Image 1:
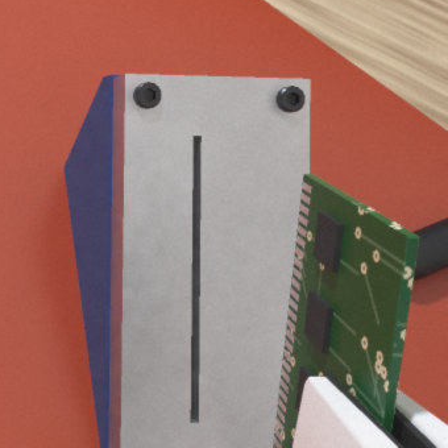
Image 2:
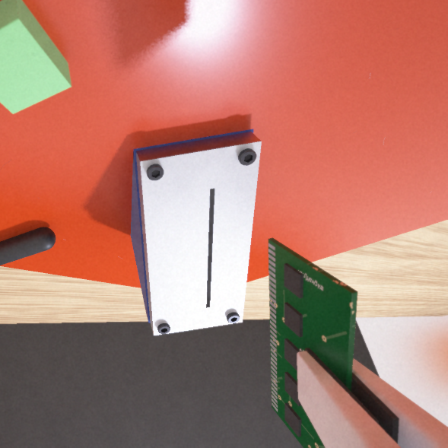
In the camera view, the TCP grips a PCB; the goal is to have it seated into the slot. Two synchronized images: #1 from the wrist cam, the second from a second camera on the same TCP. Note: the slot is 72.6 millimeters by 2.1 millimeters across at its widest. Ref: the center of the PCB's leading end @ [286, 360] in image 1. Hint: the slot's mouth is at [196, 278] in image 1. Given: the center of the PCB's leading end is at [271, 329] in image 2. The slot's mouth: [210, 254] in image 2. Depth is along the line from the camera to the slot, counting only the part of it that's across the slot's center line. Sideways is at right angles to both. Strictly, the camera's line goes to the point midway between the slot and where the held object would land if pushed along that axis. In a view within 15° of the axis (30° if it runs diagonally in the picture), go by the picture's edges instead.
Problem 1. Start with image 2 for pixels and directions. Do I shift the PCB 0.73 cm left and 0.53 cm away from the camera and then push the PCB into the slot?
Not yet. Swing the PCB's back end 12° left and 10° away from the camera, pivoting on its leading end. Then make that move, and push it straight in.
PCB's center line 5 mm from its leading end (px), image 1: [297, 373]
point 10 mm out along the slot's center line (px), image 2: [217, 268]
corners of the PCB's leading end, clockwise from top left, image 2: [267, 242], [272, 241], [275, 402], [271, 403]
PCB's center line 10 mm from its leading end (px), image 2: [289, 347]
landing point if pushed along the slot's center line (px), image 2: [220, 240]
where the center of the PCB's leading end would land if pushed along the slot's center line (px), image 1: [177, 308]

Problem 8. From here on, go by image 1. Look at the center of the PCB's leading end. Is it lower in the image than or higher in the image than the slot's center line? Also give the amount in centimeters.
lower, 0.89 cm

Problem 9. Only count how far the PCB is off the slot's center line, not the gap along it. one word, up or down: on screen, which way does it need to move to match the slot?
up
